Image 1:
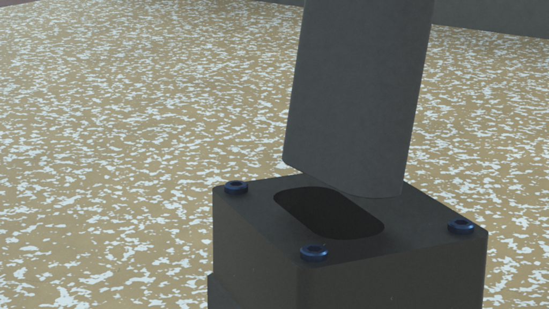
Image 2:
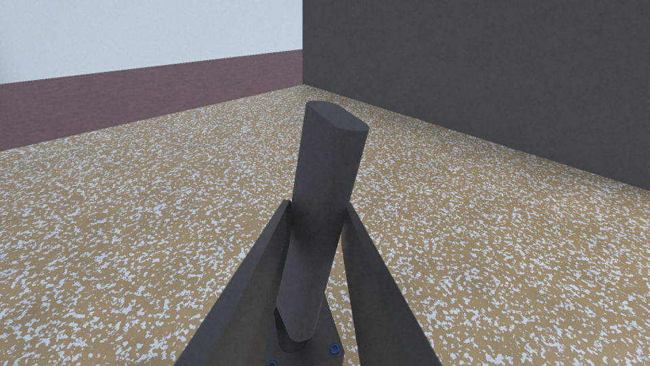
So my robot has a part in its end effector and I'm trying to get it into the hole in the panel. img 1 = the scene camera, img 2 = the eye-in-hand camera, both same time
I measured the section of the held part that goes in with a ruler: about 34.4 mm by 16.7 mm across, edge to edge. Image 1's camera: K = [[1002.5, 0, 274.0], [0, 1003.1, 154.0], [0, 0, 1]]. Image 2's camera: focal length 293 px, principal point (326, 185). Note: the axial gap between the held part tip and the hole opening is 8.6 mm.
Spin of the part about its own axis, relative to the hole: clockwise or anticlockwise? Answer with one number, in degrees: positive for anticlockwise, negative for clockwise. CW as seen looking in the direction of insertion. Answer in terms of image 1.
11
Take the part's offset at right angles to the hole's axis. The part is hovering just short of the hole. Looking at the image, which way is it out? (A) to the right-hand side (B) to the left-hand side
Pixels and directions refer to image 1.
A
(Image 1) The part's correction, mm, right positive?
-2.8 mm
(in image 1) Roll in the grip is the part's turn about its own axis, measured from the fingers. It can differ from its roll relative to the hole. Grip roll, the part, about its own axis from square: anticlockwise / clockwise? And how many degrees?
Anticlockwise, 28°
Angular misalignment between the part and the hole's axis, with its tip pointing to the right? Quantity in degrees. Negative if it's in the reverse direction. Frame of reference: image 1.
-7
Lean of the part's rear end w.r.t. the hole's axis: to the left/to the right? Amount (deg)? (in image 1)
Right, 7°
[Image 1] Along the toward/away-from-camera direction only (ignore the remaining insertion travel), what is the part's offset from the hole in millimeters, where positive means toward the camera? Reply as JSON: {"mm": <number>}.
{"mm": -1.5}
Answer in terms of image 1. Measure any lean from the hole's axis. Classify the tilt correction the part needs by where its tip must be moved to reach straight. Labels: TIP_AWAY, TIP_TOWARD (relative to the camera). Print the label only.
TIP_AWAY
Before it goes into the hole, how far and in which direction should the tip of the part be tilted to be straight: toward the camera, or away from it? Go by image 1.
4° away from the camera
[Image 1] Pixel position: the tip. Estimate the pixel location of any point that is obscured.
(339, 176)
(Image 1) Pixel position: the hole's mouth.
(326, 211)
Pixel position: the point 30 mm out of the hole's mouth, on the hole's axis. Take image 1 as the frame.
(330, 92)
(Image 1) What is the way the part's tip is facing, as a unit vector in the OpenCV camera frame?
[-0.14, 0.96, 0.25]
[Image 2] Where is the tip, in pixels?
(294, 316)
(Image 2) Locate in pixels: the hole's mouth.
(289, 325)
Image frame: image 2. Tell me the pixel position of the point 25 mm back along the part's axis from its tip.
(299, 290)
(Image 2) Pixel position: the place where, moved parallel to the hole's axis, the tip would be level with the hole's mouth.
(294, 324)
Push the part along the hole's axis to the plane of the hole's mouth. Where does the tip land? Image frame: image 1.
(338, 209)
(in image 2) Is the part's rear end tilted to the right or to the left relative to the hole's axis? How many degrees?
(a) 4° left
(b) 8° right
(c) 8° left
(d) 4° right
b
